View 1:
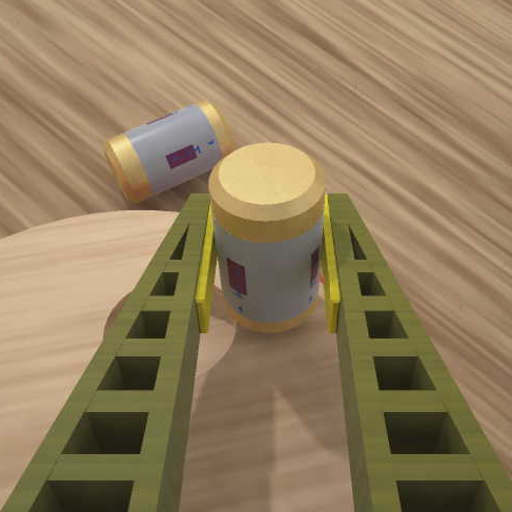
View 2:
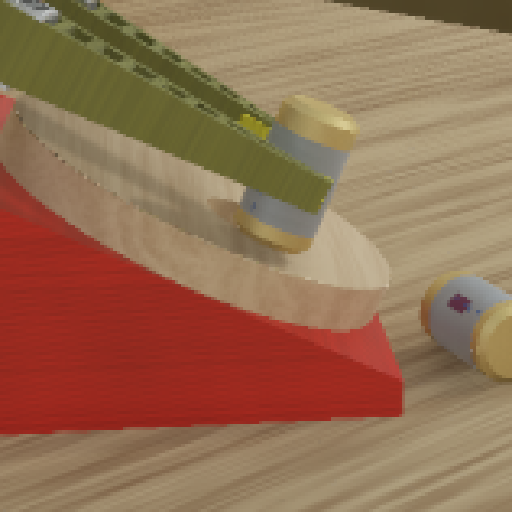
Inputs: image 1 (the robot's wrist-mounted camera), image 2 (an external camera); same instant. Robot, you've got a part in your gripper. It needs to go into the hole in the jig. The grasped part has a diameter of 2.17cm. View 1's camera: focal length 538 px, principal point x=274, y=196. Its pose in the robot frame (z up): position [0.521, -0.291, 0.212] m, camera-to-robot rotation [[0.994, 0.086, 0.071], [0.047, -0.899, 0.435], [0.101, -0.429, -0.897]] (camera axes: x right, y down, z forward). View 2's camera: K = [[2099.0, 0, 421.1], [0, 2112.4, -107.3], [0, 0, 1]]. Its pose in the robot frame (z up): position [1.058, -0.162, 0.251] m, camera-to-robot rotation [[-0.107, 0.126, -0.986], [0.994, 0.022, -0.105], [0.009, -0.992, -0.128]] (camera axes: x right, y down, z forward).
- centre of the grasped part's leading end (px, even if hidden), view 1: x=270, y=297
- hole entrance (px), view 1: x=170, y=325
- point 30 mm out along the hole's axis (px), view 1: x=151, y=226
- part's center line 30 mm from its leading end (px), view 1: x=267, y=201
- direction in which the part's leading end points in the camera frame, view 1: [0.01, 0.74, 0.67]
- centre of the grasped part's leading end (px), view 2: x=268, y=239
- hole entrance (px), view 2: x=256, y=223
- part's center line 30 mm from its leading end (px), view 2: x=313, y=133
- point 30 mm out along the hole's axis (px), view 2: x=304, y=125
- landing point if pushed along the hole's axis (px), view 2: x=264, y=249
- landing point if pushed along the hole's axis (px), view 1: x=270, y=305

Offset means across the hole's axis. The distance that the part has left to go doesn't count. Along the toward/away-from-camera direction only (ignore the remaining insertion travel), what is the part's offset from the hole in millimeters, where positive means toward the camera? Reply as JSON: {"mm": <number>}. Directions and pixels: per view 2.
{"mm": 22.7}

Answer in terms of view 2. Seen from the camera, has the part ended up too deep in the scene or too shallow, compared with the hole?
Too shallow
